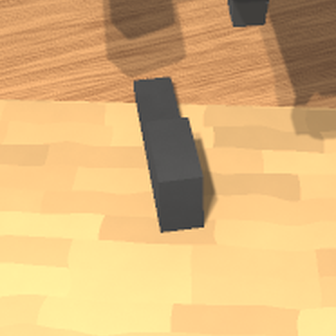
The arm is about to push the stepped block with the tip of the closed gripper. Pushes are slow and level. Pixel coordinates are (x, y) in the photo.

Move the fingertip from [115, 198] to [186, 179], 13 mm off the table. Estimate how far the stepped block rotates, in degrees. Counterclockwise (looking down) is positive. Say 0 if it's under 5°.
21
